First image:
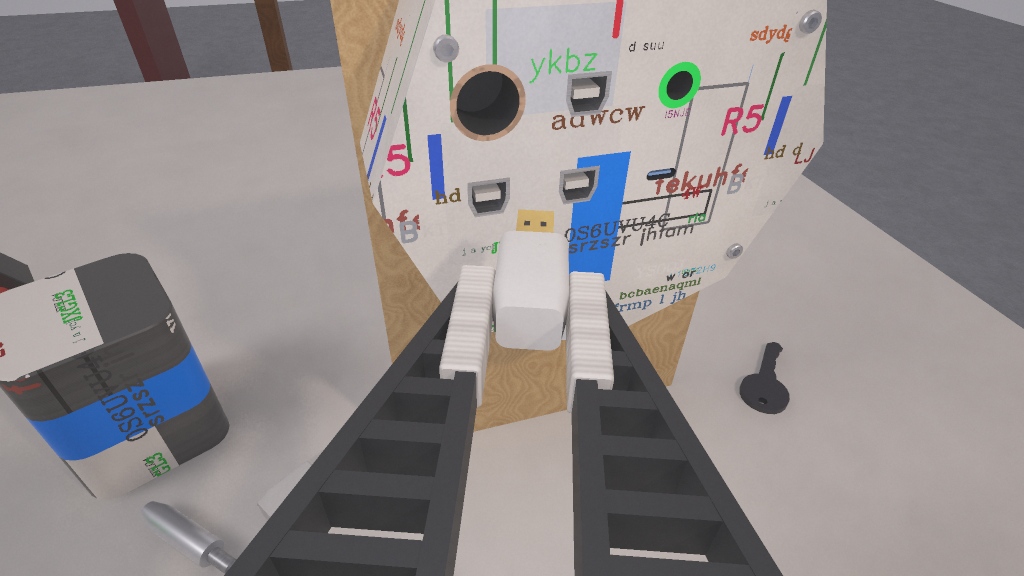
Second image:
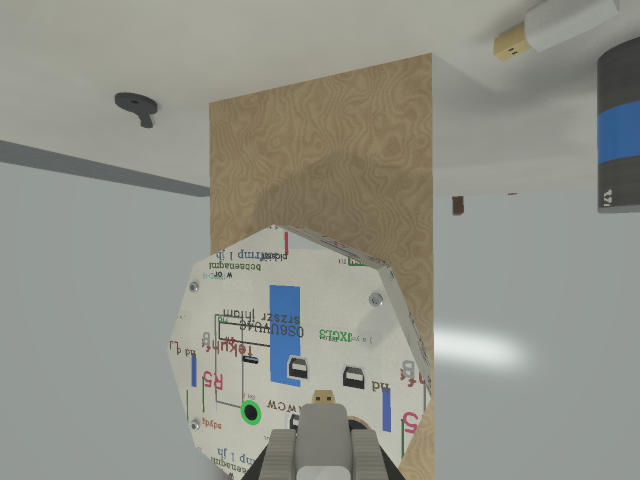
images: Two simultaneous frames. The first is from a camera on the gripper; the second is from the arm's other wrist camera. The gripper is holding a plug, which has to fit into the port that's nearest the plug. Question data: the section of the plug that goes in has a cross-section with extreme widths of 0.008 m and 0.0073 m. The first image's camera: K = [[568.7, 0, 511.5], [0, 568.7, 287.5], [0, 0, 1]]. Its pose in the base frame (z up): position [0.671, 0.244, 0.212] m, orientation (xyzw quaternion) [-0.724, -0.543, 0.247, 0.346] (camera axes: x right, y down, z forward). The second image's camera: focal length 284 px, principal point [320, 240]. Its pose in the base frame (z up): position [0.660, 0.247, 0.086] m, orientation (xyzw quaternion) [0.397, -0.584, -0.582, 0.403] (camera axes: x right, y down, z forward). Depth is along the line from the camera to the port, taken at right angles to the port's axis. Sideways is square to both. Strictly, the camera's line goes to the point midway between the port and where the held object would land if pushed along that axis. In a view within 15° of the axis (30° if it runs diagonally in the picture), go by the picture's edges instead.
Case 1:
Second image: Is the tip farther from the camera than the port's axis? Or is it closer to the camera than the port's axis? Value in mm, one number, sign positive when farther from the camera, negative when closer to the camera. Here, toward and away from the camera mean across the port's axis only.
4.6
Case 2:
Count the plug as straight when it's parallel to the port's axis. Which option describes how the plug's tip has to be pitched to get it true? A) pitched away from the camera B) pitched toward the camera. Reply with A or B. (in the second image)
B
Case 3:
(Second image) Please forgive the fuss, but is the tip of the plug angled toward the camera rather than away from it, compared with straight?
No
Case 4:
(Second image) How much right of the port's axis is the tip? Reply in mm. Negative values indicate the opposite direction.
-5.0
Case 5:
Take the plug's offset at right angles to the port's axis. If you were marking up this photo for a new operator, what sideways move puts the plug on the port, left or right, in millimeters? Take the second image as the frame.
Right, 5.0 mm
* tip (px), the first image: [535, 223]
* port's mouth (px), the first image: [489, 198]
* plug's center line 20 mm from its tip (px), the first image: [532, 277]
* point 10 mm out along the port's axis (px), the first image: [500, 219]
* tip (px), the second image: [323, 399]
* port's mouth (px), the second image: [353, 377]
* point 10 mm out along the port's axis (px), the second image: [346, 390]
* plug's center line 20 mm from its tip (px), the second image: [323, 441]
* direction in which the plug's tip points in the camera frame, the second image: [0.01, -0.01, 1.00]
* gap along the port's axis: 16.1 mm
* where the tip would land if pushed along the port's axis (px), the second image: [337, 378]
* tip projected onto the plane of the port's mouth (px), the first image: [514, 189]
